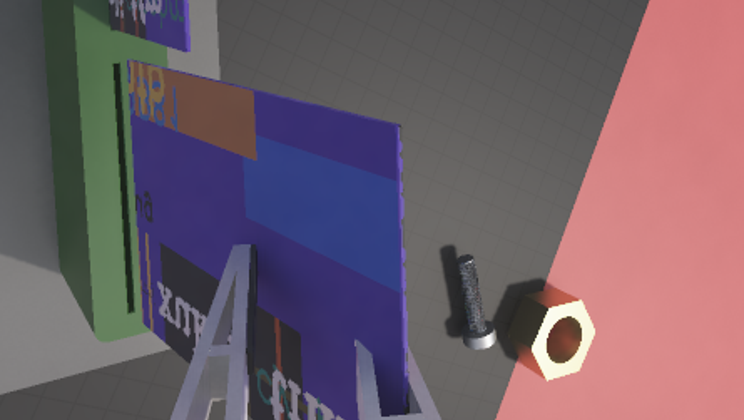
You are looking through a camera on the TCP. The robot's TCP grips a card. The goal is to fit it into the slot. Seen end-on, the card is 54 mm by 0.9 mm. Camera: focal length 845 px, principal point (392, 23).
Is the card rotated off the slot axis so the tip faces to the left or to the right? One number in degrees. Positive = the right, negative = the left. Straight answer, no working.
-7.5

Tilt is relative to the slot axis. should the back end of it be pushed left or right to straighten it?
left

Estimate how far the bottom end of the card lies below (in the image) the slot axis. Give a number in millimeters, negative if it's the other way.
-2

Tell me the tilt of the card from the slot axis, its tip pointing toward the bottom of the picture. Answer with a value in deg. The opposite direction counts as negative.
0.2

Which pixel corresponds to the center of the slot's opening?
(123, 189)

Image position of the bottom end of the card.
(136, 192)

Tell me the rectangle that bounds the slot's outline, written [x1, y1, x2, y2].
[113, 68, 134, 308]

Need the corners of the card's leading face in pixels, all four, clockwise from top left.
(127, 66), (131, 66), (145, 314), (141, 316)

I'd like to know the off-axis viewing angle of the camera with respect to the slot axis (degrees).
19.4°

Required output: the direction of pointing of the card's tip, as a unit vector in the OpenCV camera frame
[-0.62, -0.06, 0.78]

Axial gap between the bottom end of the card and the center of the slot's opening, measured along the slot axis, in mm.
12 mm

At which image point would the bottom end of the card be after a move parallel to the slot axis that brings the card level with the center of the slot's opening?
(122, 179)

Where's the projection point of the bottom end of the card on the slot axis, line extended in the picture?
(138, 203)

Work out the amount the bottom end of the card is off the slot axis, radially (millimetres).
2 mm
